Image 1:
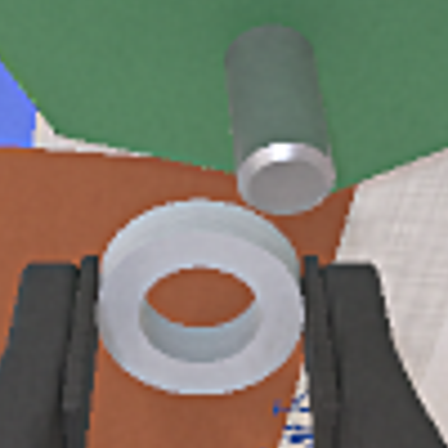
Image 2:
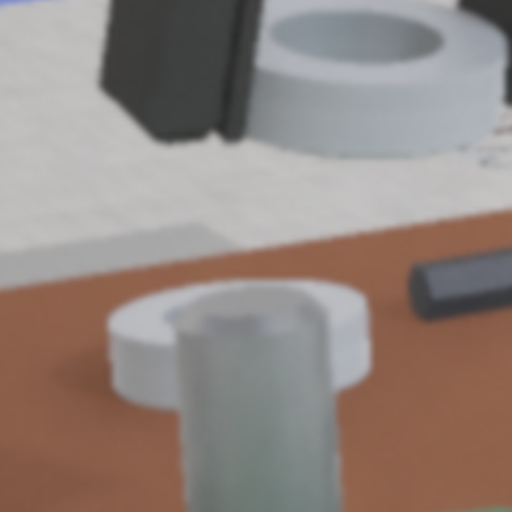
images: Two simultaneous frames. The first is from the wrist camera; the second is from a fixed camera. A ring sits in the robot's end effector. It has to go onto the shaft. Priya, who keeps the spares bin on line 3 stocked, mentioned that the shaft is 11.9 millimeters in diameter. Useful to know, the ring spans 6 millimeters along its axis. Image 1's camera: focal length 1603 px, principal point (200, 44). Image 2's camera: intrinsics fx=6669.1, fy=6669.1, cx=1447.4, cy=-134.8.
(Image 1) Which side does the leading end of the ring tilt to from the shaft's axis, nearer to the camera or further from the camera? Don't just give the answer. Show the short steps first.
Leading end at (200, 281)
10 mm back along its center line: (199, 338)
If it were straight, that would be at (205, 348)
The difference has a component of 9.6 px nearer to the camera
At about 6.08 px/mm, that's 9.6 / 6.08 = 1.6 mm
Its back end leans asin(1.6 / 10) = 9° that way, so its leading end points further from the camera
So: further
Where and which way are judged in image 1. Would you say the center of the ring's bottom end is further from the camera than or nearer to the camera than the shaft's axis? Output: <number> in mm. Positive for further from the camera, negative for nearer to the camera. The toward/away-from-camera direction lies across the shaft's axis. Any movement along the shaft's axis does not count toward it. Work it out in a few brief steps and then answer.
Image 1: leading end at (200, 281), shaft at (287, 187)
Image 2: leading end at (351, 112), shaft at (250, 300)
Let g be the gap along the axis, d the offset away from image 1's camera, and s the offset to the right in image 1
s ≈ -11.2 mm
In image 1 it looks 9.3 mm out along the axis: 0.7 g + 0.72 d + 0.03 s = 9.3
In image 2 it looks 14.0 mm out along the axis: 0.97 g + 0.2 d - 0.13 s = 14.0
Solving: g = 12.7 mm, d = 1.0 mm
So: 1.0
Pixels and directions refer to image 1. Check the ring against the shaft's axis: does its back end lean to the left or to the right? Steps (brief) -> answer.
Leading end at (200, 281)
10 mm back along its center line: (199, 338)
If it were straight, that would be at (205, 348)
The difference has a component of 4.1 px to the left
At about 9.16 px/mm, that's 4.1 / 9.16 = 0.4 mm
Its back end leans asin(0.4 / 10) = 2° that way, so its leading end points to the right
So: left
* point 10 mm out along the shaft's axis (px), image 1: (295, 247)
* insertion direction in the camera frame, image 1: [-0.05, -0.62, 0.78]
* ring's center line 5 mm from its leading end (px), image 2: (356, 51)
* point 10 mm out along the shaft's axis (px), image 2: (241, 174)
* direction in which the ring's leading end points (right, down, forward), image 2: [-0.11, 0.96, 0.27]
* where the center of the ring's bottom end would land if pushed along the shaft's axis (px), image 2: (362, 269)
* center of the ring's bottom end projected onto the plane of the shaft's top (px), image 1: (194, 203)
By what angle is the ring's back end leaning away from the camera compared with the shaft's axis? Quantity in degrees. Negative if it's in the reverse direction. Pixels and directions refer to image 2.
-6
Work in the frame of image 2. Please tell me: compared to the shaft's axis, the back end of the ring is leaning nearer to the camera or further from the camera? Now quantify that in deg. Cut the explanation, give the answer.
6° nearer
